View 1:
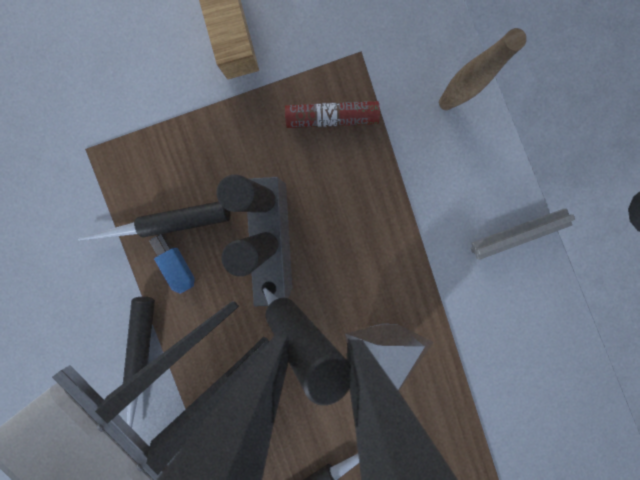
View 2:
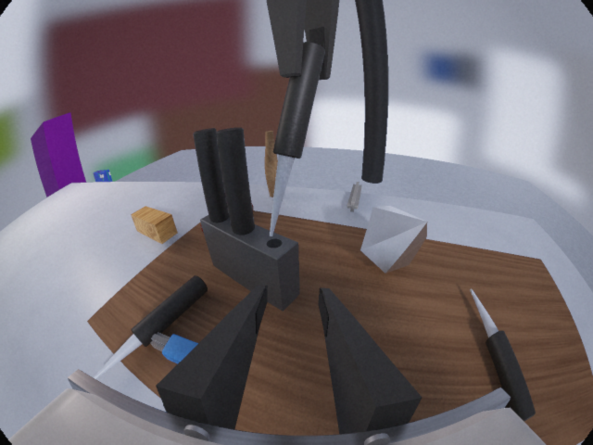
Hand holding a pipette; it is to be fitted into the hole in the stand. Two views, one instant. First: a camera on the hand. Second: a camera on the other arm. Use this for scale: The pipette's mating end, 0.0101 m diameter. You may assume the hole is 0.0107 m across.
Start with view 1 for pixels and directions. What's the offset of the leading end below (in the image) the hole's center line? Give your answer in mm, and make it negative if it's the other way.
-0.7
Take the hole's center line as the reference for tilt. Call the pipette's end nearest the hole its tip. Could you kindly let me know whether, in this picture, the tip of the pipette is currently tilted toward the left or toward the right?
The tip is tilted toward the left.
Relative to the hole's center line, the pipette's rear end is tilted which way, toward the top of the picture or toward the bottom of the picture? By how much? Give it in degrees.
Down, 2 degrees
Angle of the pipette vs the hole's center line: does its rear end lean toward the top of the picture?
No
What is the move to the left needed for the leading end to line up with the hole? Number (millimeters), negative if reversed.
-1.7
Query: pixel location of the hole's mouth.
(268, 288)
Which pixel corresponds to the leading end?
(264, 289)
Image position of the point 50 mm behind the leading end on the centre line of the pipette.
(280, 311)
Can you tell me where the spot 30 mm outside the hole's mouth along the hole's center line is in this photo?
(261, 299)
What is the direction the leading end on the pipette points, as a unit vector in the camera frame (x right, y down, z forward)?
[-0.33, -0.10, 0.94]
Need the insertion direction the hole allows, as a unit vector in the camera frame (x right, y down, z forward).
[0.00, -0.07, 1.00]
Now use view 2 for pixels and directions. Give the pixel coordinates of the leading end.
(271, 235)
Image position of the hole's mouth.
(274, 243)
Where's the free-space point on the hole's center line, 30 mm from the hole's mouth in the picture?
(270, 203)
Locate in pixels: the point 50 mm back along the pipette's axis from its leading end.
(286, 159)
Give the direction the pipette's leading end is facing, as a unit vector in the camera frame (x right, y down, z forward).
[-0.21, 0.94, 0.28]
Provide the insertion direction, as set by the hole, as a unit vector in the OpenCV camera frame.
[0.03, 0.86, 0.51]
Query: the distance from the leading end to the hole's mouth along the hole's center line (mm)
6.7 mm
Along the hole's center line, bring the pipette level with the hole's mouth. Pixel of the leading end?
(271, 244)
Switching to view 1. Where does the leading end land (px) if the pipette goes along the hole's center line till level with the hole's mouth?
(266, 287)
